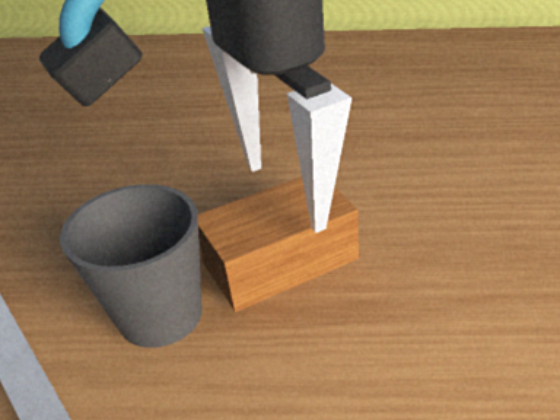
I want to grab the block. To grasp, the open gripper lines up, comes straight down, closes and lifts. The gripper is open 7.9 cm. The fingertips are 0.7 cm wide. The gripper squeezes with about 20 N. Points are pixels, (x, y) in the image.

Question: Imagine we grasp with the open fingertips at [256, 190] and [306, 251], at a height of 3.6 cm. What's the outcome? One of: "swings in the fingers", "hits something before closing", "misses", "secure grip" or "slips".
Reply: secure grip
